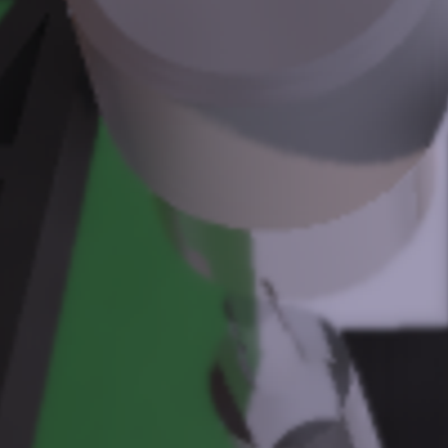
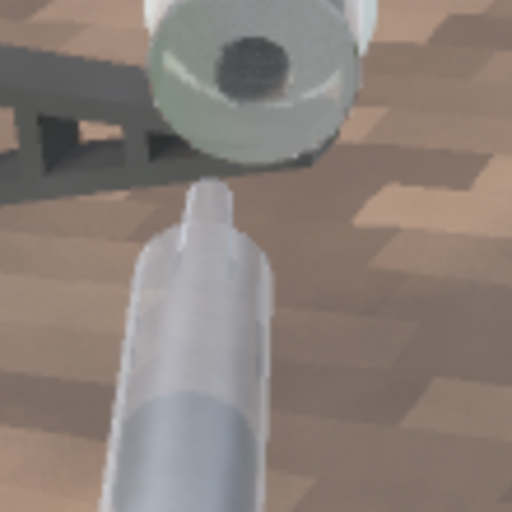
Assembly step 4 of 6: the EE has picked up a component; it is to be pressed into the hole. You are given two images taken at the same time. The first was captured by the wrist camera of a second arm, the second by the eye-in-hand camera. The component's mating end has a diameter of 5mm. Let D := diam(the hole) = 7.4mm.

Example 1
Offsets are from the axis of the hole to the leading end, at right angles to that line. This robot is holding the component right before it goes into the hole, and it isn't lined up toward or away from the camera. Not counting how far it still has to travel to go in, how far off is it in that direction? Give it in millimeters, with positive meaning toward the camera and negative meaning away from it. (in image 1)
+2.3 mm
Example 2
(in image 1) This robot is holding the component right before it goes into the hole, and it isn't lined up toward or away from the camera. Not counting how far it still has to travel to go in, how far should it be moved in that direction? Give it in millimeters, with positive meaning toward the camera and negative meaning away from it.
-2.3 mm
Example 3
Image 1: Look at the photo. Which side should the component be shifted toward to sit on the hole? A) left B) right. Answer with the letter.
B
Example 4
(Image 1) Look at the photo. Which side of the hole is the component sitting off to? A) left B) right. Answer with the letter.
A
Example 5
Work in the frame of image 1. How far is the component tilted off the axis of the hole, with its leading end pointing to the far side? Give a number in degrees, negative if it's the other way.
-1
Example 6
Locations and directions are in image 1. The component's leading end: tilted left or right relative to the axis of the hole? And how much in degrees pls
Left, 4°
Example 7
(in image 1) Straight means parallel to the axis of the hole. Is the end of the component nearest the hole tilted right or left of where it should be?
left
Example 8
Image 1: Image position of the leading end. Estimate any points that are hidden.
(249, 301)
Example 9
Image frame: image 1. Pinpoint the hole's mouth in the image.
(293, 164)
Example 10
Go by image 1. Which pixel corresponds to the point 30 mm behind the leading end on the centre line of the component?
(303, 434)
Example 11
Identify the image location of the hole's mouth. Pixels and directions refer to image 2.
(253, 72)
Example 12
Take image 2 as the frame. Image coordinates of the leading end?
(210, 198)
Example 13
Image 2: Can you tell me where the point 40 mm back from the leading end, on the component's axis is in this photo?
(188, 438)
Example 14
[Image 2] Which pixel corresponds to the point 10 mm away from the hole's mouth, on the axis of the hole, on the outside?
(248, 123)
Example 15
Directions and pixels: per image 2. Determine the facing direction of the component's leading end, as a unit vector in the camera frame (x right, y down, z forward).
[0.03, -0.48, 0.88]
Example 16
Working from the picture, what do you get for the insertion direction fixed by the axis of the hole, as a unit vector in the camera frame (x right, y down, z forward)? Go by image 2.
[0.05, -0.53, 0.85]
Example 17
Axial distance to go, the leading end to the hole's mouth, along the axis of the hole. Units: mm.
15.8 mm
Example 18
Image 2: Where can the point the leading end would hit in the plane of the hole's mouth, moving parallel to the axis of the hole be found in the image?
(221, 115)
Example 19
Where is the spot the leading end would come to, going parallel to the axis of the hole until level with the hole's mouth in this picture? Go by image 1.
(228, 210)
